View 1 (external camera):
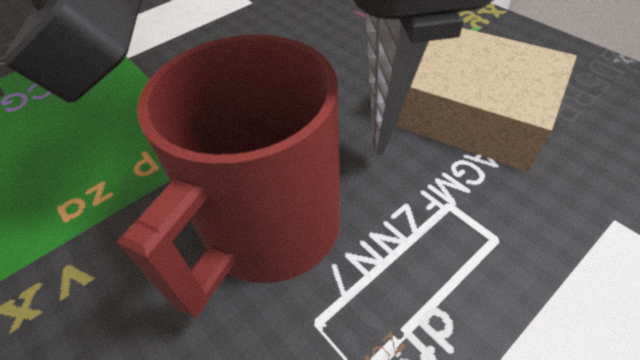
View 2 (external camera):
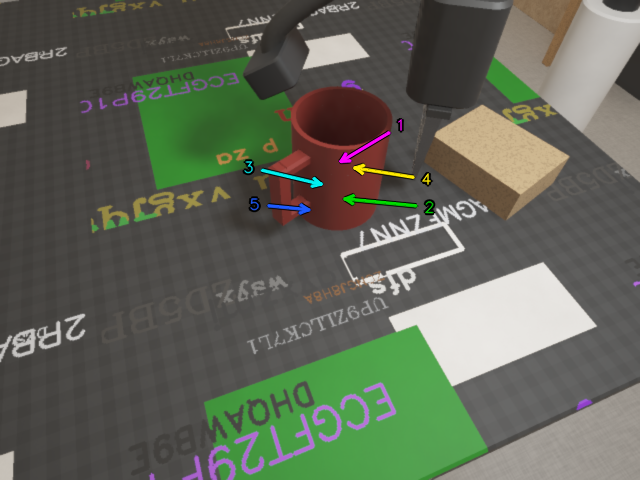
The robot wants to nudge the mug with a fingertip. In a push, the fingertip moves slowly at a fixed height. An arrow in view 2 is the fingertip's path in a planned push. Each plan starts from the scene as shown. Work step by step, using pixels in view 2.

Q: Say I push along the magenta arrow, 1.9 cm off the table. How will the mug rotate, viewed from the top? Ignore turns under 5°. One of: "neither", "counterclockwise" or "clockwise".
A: Center of mass: [332, 170]
Path: [388, 132] to [340, 161]
Looking along the push, its line passes 1.6 cm right of the center of mass.
Pushing on the right turns it counterclockwise.
Answer: counterclockwise

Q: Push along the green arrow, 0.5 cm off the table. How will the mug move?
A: Center of mass: [332, 170]
Path: [415, 205] to [345, 198]
The line of the push goes through the center of mass.
That leaves almost no lever to turn it.
Answer: It slides along with almost no turn.
